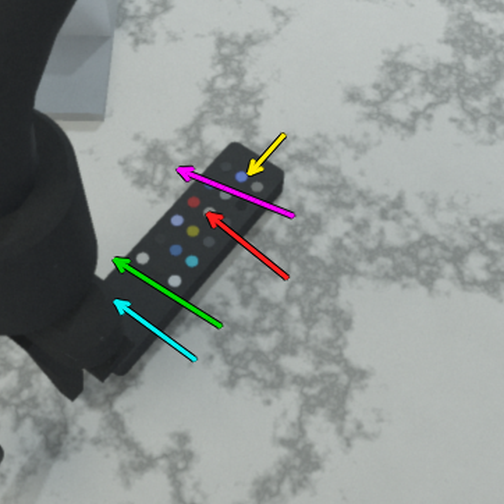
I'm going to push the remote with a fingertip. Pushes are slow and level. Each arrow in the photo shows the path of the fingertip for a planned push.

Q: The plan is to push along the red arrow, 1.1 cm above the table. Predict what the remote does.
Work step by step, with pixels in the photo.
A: The push goes from [286, 277] to [208, 214].
In the photo, it goes mostly left.
The center of mass is at [180, 252].
The push's line passes above the center of mass.
Pushing left, above the center of mass, turns it counterclockwise.
Answer: It slides, and turns counterclockwise by about 20° (seen from above).
